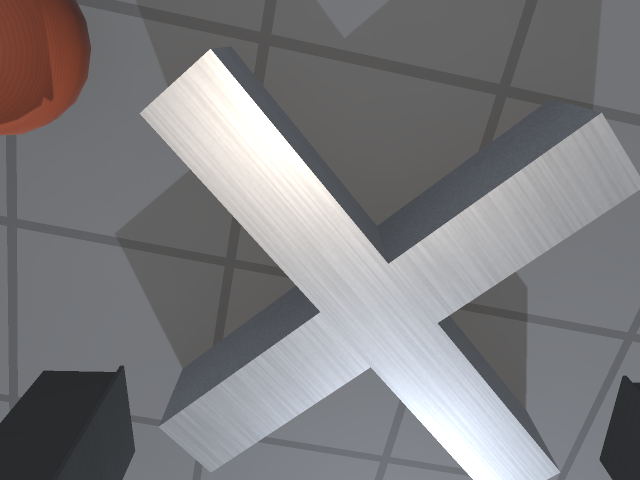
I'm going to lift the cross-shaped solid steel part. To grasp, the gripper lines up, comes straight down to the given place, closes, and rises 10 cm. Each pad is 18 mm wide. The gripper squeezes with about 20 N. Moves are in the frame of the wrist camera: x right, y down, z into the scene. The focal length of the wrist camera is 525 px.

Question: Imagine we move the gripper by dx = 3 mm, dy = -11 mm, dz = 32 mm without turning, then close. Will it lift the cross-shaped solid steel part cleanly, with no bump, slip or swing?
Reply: Yes.

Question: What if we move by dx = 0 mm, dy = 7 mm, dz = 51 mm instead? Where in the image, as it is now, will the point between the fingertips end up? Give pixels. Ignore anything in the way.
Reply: [352, 377]

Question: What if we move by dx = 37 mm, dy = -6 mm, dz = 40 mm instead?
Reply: [507, 336]

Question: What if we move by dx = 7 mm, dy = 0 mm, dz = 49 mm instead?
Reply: [378, 351]

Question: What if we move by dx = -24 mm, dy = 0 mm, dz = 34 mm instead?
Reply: [255, 366]
